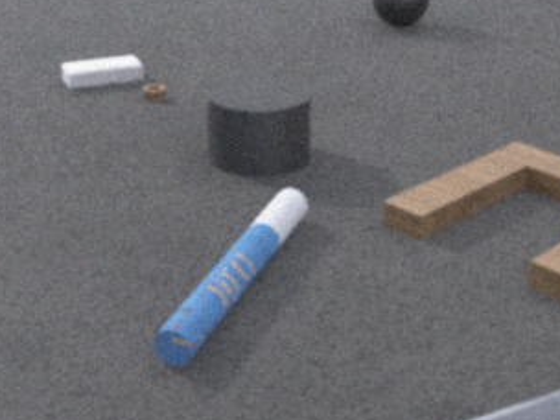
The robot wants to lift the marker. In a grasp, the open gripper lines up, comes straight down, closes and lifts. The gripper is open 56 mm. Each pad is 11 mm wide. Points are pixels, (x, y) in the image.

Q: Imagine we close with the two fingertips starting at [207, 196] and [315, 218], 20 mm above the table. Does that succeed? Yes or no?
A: No
